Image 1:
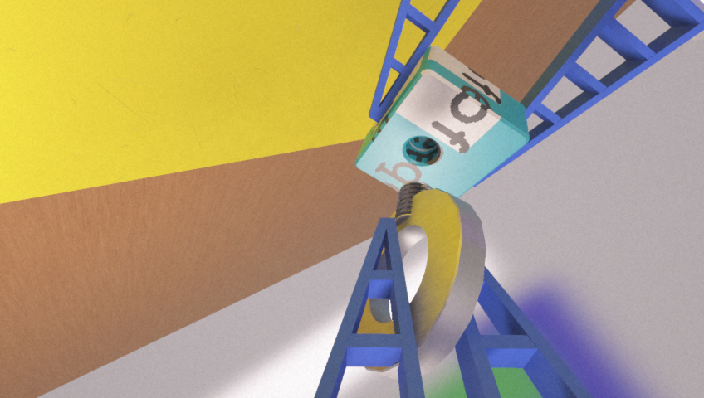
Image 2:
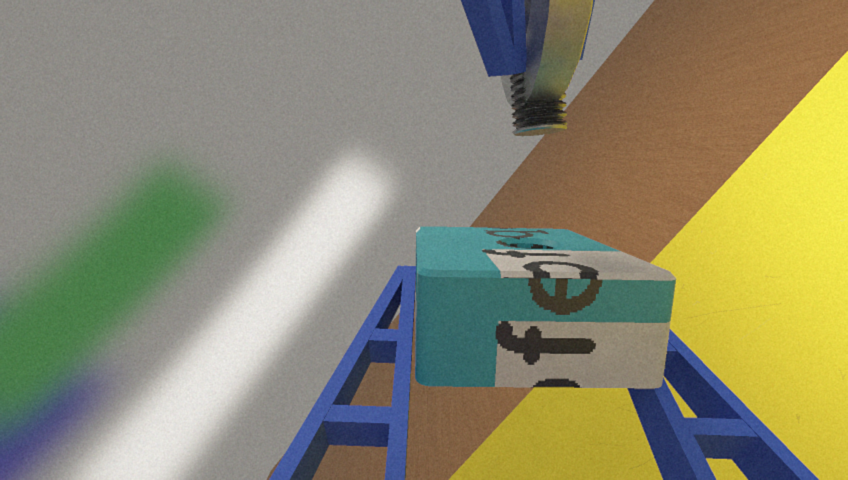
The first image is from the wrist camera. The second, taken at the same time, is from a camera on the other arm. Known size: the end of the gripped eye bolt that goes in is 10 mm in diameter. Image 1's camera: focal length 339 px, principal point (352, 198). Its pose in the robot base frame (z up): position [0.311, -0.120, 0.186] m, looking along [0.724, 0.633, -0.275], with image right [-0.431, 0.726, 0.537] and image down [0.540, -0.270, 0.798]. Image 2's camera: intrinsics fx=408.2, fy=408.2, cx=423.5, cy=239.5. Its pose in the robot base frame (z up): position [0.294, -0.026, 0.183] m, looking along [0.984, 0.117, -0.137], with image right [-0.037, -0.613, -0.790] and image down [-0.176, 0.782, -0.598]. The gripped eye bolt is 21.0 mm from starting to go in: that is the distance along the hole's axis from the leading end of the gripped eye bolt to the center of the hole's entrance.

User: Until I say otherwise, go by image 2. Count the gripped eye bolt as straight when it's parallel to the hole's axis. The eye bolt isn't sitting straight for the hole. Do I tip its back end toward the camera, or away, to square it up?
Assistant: Toward

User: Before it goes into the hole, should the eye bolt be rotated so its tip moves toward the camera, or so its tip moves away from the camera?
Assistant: It should be rotated so its tip moves away from the camera.

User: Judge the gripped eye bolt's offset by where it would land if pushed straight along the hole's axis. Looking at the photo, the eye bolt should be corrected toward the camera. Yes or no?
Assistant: No
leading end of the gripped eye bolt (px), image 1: (416, 192)
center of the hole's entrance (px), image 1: (421, 151)
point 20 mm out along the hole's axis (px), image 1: (412, 193)
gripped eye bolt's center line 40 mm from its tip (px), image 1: (399, 336)
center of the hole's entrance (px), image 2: (530, 242)
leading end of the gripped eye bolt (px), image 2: (539, 132)
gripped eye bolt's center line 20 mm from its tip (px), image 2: (534, 17)
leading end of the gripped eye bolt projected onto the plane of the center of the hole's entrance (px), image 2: (531, 244)
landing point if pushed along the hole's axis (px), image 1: (425, 148)

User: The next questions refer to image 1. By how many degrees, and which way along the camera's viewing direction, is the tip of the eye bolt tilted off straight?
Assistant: 6° toward the camera

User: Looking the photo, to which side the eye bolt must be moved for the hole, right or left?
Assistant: Left

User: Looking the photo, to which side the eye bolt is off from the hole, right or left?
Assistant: Right
